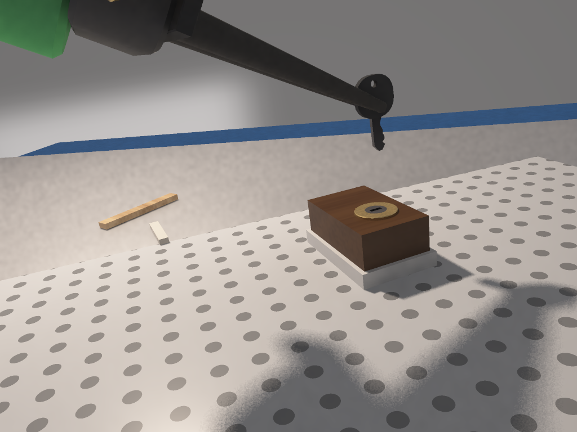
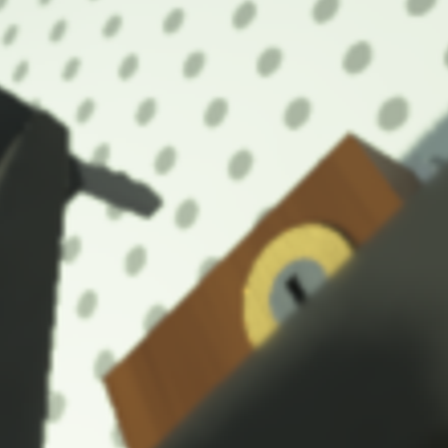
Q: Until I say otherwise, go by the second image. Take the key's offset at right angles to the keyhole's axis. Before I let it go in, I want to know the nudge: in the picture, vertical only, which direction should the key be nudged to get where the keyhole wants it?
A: Down
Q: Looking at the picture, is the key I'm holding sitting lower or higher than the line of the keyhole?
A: higher
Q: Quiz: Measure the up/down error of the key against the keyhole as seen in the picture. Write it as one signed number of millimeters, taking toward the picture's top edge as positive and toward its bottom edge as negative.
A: +4.2 mm
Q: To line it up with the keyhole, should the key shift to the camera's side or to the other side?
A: the camera's side
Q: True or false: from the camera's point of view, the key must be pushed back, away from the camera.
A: False
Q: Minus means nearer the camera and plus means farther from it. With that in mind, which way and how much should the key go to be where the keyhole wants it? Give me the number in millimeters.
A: -1.7 mm
